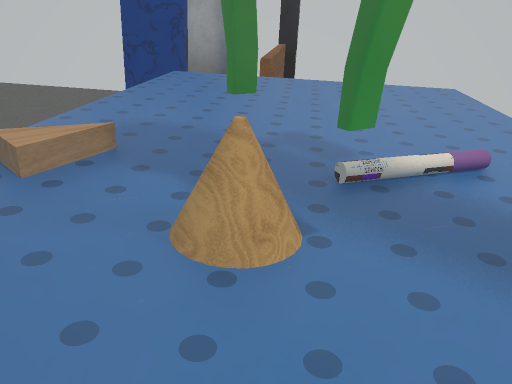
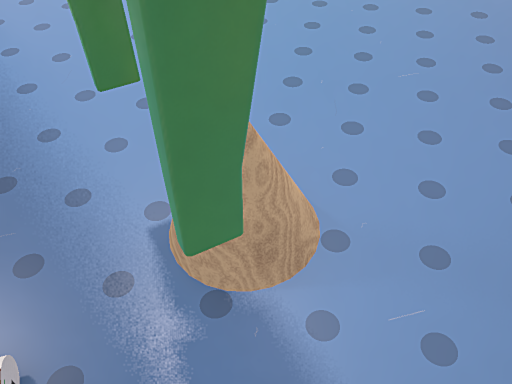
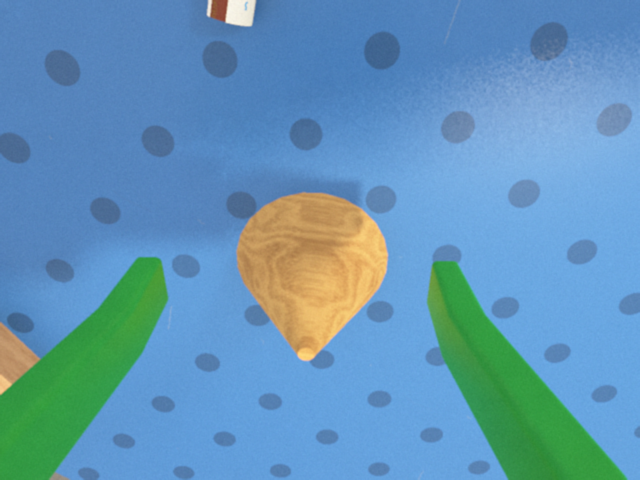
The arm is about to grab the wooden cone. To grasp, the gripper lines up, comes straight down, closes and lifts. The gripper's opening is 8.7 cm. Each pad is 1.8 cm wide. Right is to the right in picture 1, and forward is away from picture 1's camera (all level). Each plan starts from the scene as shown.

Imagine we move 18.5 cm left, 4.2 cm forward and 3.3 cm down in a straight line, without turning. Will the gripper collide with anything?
Yes.

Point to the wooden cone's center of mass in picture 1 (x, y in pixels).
(237, 203)

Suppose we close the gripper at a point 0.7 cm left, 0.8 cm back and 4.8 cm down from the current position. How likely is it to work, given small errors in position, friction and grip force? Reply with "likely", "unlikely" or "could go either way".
unlikely
